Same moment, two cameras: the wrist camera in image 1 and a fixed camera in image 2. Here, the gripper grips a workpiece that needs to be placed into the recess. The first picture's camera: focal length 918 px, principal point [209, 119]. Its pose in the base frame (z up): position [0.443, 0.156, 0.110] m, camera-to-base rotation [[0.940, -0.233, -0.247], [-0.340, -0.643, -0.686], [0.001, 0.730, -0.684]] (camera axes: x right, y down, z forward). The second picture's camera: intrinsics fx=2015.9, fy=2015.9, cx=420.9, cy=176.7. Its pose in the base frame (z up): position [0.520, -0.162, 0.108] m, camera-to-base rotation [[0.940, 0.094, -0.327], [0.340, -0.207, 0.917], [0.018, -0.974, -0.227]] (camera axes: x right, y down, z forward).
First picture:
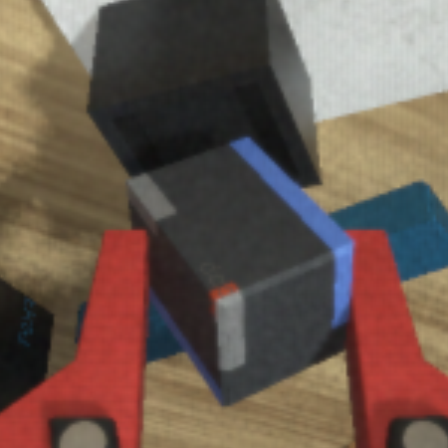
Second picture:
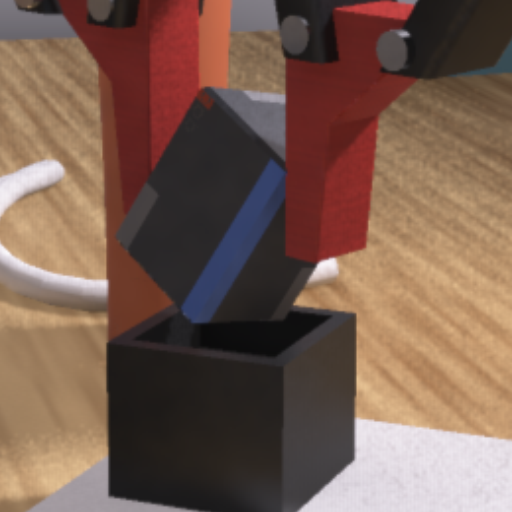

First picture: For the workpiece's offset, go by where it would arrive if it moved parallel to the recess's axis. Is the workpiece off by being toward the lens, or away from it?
Away from the lens, 4.3 mm.

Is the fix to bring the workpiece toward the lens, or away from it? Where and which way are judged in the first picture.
Toward the lens, 4.3 mm.

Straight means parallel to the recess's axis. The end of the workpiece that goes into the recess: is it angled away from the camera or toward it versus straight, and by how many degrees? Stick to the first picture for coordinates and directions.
Away from the camera, 13.9°

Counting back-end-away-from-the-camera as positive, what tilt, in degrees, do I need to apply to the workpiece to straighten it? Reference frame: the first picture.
13.9 degrees

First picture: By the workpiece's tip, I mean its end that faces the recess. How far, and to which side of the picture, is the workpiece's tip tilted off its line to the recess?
27.8° to the left

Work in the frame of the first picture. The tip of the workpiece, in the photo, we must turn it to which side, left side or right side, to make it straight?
right

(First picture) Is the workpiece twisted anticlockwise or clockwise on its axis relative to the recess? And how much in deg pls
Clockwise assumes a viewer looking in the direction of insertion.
20.1 degrees clockwise

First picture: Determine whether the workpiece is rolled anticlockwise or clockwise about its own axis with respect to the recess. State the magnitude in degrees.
20.1 degrees clockwise
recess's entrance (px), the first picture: [209, 149]
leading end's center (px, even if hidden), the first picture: [190, 207]
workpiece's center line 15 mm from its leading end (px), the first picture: [246, 276]
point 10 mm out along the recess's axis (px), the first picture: [209, 208]
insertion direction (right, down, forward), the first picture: [0.00, -0.73, 0.68]
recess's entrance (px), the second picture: [234, 327]
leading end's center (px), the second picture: [197, 282]
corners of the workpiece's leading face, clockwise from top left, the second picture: [118, 242], [203, 244], [275, 320], [191, 323]
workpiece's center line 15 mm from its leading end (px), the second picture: [253, 190]
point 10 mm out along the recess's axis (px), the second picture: [234, 254]
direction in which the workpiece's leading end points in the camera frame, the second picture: [-0.51, 0.80, 0.33]
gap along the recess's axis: 6.6 mm
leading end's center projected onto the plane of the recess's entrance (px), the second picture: [198, 330]
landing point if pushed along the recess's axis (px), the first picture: [191, 169]

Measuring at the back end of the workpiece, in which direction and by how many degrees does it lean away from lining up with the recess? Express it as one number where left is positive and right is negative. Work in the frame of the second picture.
-28.4°
